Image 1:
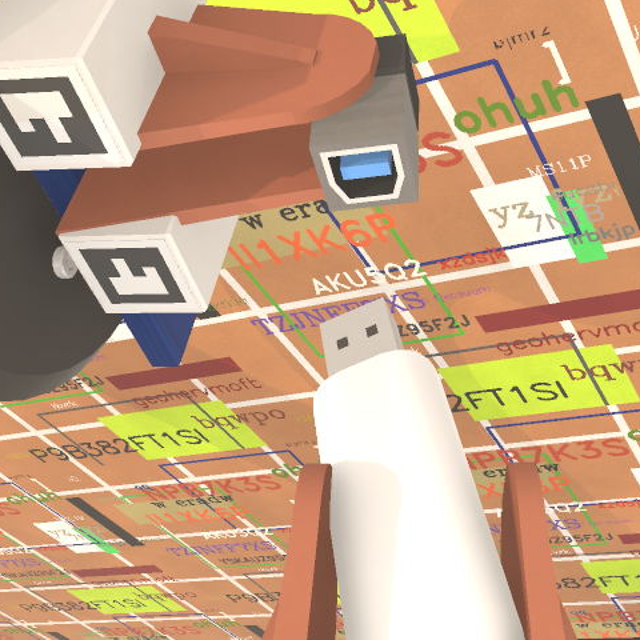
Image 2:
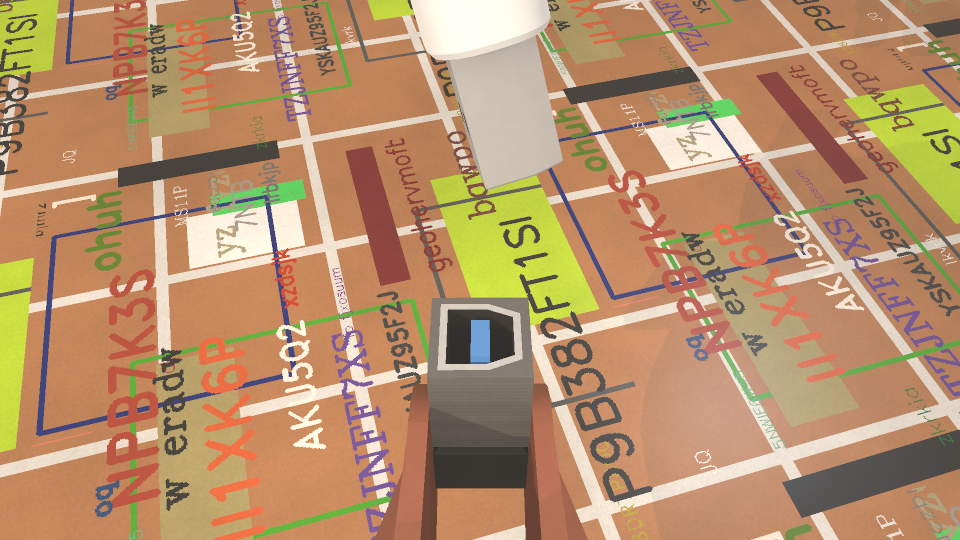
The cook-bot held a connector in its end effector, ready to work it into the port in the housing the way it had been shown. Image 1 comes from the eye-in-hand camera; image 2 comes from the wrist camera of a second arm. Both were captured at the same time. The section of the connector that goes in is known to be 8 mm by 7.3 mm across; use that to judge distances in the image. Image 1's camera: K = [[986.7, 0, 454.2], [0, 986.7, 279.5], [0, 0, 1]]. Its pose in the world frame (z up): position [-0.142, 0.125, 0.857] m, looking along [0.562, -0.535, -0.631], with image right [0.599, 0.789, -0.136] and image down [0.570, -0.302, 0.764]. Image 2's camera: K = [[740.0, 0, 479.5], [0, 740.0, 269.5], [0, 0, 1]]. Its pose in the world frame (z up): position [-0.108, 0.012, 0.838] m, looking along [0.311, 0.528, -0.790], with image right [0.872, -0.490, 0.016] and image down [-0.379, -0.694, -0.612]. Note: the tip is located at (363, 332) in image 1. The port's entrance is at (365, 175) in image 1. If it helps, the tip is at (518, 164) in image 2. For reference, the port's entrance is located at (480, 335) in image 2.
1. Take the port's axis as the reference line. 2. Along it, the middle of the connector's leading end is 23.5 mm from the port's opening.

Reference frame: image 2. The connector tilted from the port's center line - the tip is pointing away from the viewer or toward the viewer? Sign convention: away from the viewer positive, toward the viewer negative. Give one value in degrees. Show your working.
If it were straight, the connector would be seen about 55° from end-on
It's seen about 68° from end-on
Its rear end leans 68 - 55 = 13° away from the viewer, so its tip points toward the viewer
So: -13
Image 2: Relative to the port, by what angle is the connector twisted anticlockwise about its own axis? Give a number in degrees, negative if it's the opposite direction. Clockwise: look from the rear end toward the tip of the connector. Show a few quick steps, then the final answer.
Across its tip, its midline runs from (480, 175) to (556, 152)
Matched to the port, that would run from (479, 173) to (557, 155)
So it's rolled about 10° anticlockwise
So: 10
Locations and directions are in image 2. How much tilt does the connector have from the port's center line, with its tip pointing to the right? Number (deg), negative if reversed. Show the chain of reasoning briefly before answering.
Tip at (518, 164)
10 mm back along its center line: (491, 57)
If it were straight, that would be at (522, 64)
The difference has a component of 30.8 px to the left
At about 11.9 px/mm, that's 30.8 / 11.9 = 2.6 mm
Its rear end leans asin(2.6 / 10) = 15° that way, so its tip points to the right
So: 15
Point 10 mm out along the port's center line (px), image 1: (362, 229)
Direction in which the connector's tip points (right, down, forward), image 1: [-0.21, -0.51, 0.83]
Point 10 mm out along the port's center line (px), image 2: (480, 271)
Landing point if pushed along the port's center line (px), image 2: (511, 336)
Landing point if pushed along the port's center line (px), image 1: (369, 194)
